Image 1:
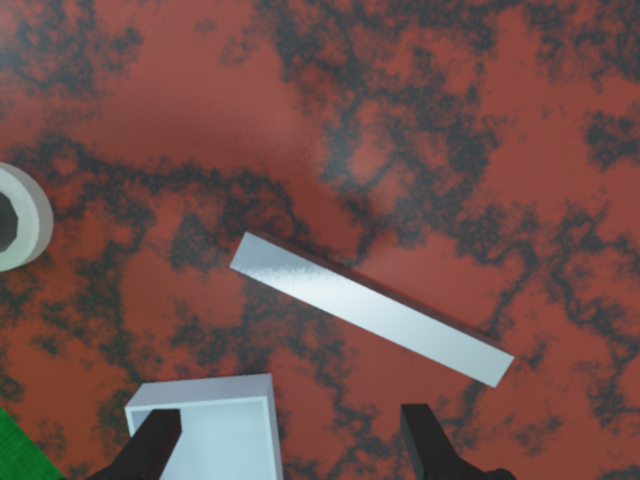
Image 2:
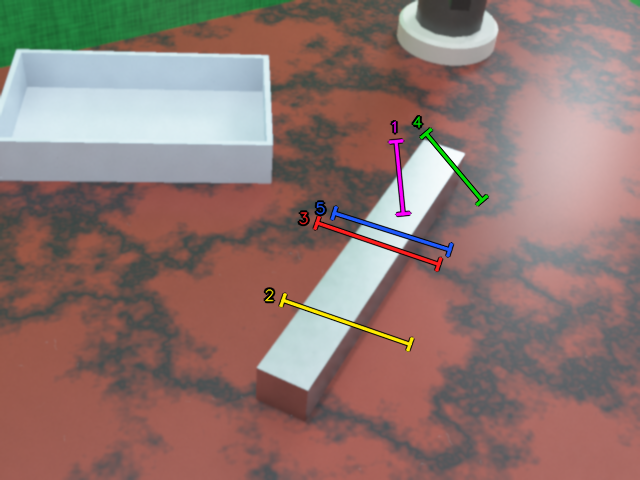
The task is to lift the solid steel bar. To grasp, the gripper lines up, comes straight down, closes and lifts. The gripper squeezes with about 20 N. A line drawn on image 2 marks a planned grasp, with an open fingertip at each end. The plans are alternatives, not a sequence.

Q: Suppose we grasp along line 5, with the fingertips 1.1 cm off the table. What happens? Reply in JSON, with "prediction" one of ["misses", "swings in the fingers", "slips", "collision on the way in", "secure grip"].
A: {"prediction": "swings in the fingers"}

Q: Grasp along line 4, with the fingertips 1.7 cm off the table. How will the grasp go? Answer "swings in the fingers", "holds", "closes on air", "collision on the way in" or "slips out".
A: slips out
